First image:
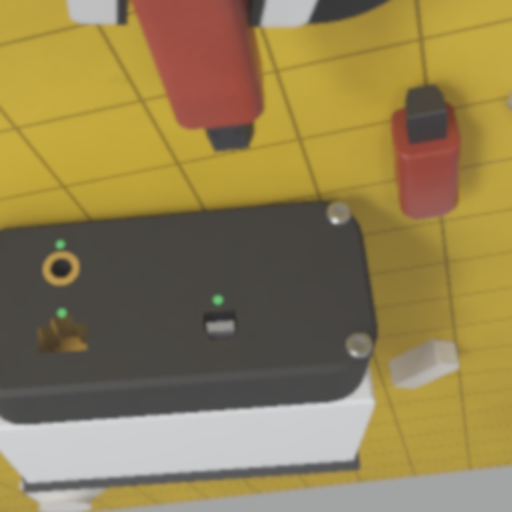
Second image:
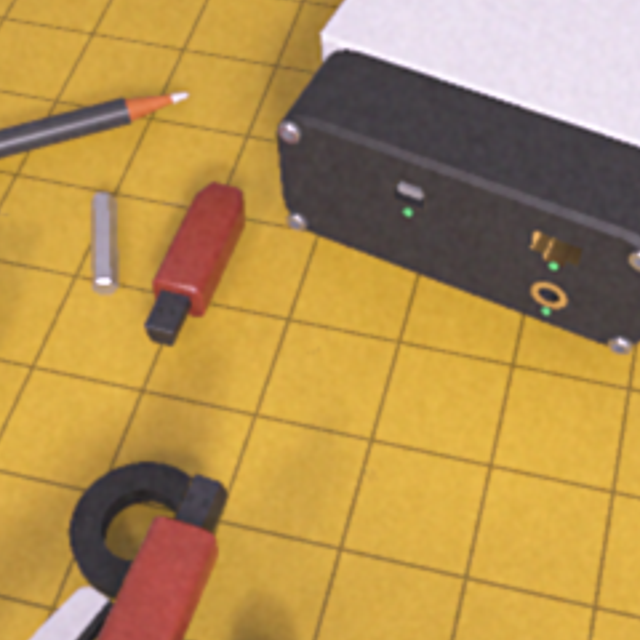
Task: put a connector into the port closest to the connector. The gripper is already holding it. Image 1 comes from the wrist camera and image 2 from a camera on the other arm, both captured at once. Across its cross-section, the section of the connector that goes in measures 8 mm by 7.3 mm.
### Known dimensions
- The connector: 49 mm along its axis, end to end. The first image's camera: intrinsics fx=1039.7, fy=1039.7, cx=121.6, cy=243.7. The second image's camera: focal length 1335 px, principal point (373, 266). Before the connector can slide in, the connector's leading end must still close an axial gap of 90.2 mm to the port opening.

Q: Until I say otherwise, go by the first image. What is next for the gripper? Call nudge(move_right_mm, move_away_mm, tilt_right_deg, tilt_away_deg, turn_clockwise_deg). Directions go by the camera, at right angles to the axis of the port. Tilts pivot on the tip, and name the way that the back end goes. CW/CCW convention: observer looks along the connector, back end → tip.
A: nudge(-3.9, 0.1, 8, 0, -3)
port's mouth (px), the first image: (220, 325)
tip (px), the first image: (231, 132)
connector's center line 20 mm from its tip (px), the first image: (210, 62)
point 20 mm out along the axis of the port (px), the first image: (218, 294)
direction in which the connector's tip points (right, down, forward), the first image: [0.24, 0.42, 0.87]
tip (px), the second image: (209, 484)
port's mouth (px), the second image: (408, 194)
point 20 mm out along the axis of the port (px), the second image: (373, 252)
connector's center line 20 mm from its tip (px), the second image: (172, 570)
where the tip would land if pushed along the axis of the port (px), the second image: (394, 188)
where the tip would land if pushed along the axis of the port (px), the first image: (236, 325)
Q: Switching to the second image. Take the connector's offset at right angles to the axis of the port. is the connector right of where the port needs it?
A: no
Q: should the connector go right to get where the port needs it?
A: yes
